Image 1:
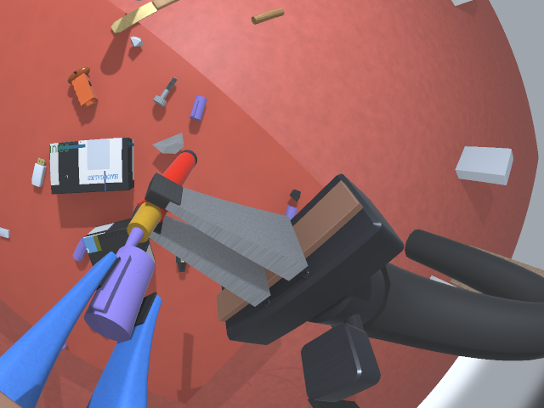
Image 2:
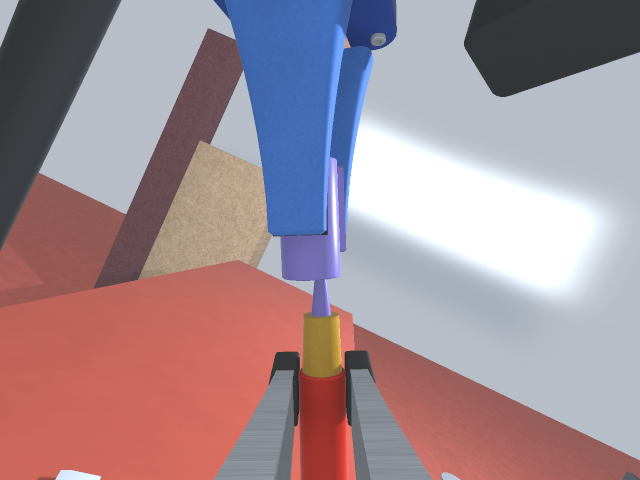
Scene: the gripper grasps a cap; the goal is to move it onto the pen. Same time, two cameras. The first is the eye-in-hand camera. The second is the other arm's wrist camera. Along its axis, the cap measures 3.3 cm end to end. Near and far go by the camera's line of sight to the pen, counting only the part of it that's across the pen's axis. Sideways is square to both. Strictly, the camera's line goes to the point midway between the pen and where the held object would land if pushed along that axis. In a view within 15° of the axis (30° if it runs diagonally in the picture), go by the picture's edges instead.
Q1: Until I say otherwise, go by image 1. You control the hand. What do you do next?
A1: Shift the cap 5.2 mm left and 2.6 mm towards the camera. Then guide it straight on.
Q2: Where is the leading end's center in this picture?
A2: [135, 260]
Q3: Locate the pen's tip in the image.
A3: [127, 249]
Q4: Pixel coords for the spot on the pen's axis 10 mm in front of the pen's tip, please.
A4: [118, 266]
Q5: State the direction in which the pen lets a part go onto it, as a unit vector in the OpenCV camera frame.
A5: [-0.05, -0.50, 0.87]
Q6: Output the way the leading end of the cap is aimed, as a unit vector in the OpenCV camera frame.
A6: [-0.05, -0.52, 0.85]
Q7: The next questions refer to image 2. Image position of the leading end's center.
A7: [311, 276]
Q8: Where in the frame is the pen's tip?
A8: [320, 277]
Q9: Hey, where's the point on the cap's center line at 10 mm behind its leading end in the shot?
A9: [310, 241]
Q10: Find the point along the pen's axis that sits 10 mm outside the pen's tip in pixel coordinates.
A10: [319, 244]
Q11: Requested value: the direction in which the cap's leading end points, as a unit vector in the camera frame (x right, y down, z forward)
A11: [0.04, 1.00, 0.03]
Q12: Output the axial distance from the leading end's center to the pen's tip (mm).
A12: 0.9 mm
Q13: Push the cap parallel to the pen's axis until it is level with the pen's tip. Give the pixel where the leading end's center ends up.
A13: [311, 279]
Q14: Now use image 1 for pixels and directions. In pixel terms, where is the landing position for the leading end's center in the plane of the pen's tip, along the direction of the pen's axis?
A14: [136, 259]
